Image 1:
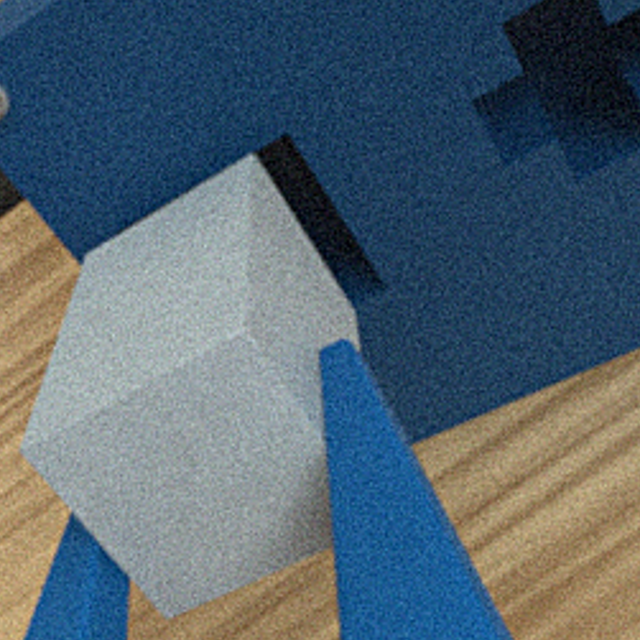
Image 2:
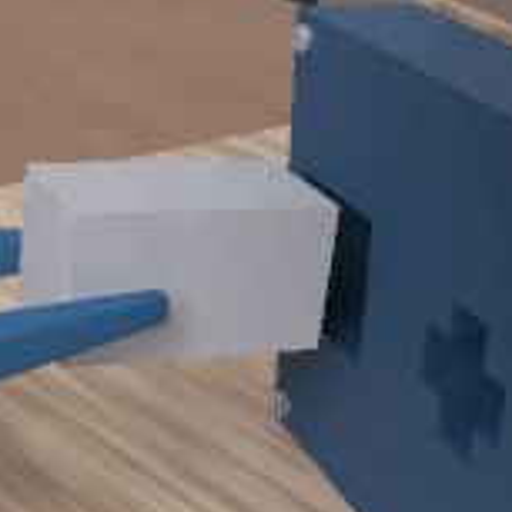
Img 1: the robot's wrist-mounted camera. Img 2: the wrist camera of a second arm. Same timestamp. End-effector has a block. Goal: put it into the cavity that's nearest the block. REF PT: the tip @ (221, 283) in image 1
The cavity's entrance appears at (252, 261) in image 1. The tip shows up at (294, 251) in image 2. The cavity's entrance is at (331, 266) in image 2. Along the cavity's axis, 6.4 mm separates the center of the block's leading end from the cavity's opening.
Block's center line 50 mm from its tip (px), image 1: (202, 484)
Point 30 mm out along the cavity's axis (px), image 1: (248, 379)
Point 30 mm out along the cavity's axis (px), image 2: (186, 283)
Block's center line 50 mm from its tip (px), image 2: (48, 262)
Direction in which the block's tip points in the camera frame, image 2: [0.92, -0.08, 0.38]
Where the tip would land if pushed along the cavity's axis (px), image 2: (324, 248)
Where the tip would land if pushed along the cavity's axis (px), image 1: (222, 260)
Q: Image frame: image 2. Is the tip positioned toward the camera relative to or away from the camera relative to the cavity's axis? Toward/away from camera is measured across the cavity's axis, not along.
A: Away
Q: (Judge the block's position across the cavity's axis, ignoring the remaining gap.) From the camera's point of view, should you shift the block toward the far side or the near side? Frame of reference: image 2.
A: The near side
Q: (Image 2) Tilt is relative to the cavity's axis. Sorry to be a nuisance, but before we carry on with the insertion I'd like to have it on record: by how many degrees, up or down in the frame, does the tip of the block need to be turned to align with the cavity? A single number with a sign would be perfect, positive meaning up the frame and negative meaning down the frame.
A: +3.2°
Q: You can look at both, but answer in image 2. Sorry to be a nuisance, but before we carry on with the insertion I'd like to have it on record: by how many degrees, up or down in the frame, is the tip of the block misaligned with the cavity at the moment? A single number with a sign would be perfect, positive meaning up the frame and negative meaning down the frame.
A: -3.2°
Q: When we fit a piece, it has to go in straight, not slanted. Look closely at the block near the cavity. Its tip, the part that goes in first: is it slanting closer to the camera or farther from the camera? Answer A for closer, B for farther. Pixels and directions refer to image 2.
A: B
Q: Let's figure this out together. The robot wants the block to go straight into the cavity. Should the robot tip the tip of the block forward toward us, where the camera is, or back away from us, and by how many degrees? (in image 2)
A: Forward toward us, 4.7 degrees.
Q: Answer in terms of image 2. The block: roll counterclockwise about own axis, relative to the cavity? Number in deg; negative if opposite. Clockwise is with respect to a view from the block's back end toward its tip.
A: 0.0
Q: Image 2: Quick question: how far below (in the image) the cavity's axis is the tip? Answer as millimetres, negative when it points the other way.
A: -3.9
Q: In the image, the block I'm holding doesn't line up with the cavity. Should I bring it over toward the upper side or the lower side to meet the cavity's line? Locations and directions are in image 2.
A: lower
